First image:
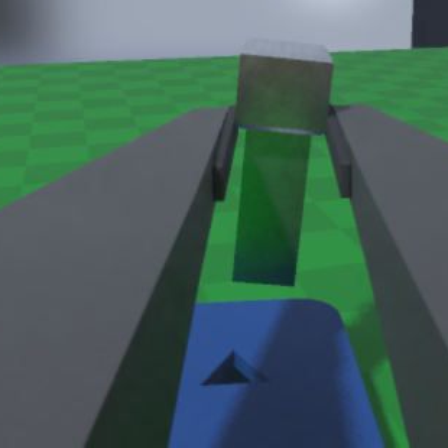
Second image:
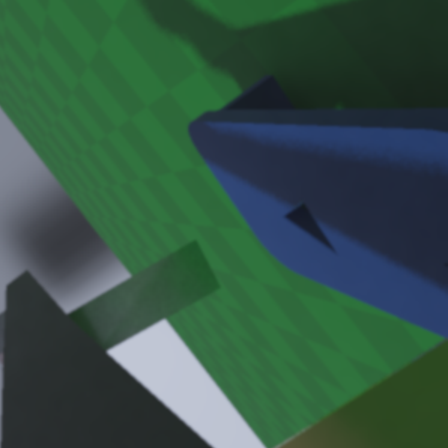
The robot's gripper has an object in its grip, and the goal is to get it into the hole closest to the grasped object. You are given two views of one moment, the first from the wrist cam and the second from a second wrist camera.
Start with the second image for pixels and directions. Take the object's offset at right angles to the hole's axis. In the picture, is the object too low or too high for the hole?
It's too high in the picture.
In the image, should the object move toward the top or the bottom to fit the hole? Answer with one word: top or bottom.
bottom
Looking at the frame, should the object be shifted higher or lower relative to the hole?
Lower
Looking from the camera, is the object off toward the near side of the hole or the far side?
Near side
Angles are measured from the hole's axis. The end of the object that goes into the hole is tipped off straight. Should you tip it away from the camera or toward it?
toward
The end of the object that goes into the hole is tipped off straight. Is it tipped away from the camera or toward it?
away
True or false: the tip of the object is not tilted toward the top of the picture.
True
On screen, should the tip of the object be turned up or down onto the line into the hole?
up
